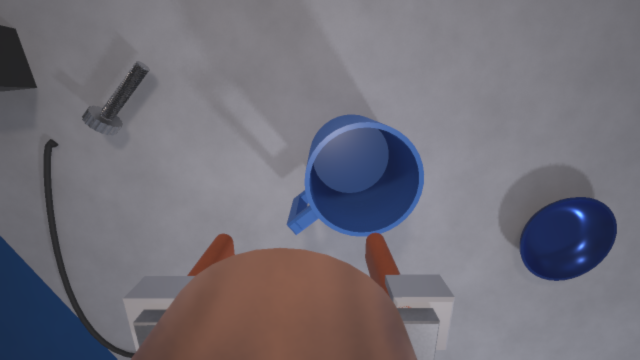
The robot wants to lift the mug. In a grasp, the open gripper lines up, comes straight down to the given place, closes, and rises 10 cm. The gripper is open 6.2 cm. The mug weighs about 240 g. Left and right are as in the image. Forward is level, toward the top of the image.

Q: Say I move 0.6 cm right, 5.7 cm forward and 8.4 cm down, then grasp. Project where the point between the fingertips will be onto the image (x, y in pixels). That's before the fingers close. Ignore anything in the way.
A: [315, 114]

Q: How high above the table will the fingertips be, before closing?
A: 7.8 cm

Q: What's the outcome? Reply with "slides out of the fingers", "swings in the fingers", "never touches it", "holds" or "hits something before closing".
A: hits something before closing
